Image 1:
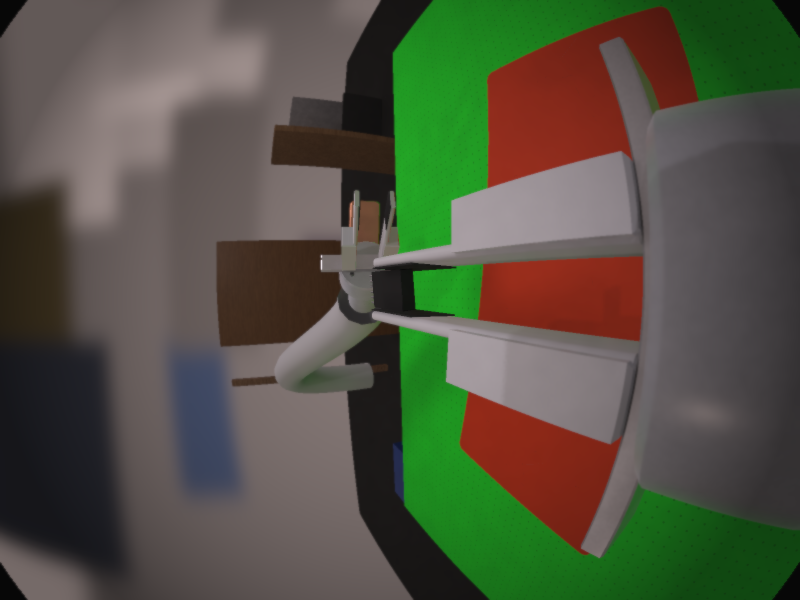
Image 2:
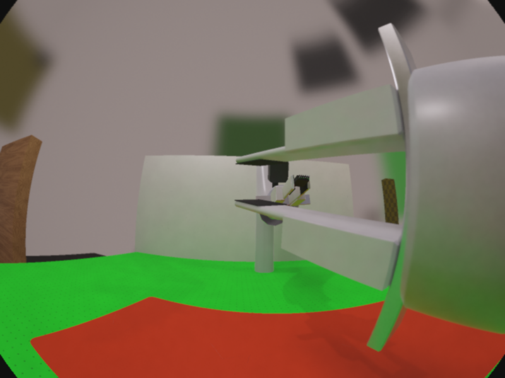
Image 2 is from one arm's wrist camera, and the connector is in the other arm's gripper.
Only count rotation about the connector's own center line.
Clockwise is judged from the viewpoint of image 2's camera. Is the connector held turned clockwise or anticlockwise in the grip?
Clockwise
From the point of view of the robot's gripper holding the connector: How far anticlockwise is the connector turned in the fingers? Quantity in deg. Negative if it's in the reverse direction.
7
